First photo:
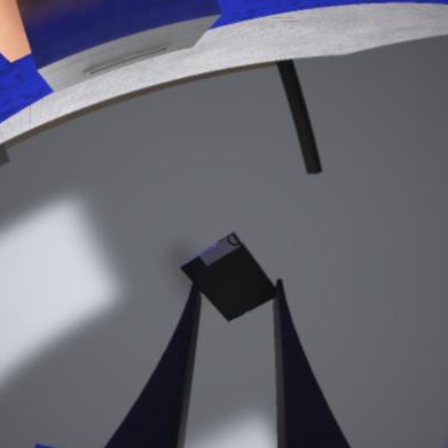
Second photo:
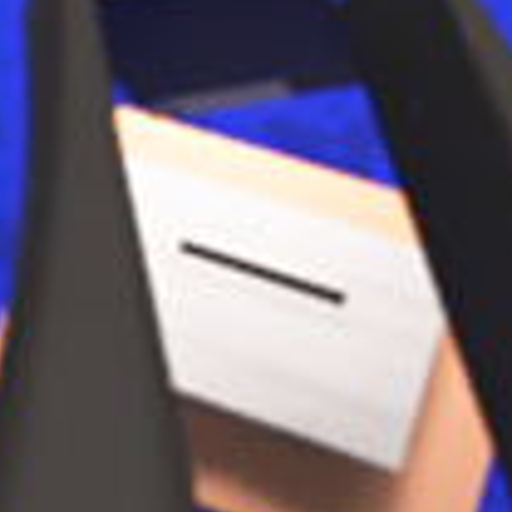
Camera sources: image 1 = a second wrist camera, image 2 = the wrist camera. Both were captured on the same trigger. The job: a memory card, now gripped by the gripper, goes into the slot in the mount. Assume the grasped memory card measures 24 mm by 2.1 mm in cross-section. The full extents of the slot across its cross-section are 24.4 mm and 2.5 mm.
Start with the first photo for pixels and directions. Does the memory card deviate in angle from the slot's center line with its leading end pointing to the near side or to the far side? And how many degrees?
2 degrees to the near side
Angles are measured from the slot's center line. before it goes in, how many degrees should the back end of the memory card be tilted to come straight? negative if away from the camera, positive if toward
+2°
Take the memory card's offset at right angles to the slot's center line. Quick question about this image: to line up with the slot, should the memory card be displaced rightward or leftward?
It should be displaced leftward.
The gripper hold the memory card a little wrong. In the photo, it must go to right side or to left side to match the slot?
Left side
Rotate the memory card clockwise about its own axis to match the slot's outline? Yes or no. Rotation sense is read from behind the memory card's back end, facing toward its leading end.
yes
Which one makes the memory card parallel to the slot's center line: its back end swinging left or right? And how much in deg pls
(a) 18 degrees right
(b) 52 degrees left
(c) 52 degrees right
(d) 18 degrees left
d
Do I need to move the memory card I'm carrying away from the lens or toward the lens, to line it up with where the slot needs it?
I need to move it toward the lens.
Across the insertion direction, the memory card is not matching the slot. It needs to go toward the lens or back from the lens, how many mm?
Toward the lens, 5.6 mm.
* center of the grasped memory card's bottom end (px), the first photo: (206, 249)
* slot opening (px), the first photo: (128, 59)
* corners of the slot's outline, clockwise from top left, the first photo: (89, 72), (167, 47), (165, 49), (90, 74)
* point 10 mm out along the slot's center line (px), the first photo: (138, 88)
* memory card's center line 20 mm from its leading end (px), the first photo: (237, 287)
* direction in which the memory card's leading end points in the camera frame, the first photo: [-0.58, -0.69, -0.44]
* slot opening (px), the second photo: (260, 272)
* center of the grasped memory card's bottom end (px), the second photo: (262, 95)
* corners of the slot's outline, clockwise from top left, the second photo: (181, 236), (349, 292), (344, 309), (175, 252)
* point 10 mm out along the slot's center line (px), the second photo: (263, 258)
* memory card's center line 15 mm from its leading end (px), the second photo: (218, 41)
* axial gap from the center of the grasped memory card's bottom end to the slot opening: 68.9 mm
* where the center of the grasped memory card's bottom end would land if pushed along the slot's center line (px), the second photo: (244, 231)
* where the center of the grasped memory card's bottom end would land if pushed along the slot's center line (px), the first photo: (138, 60)
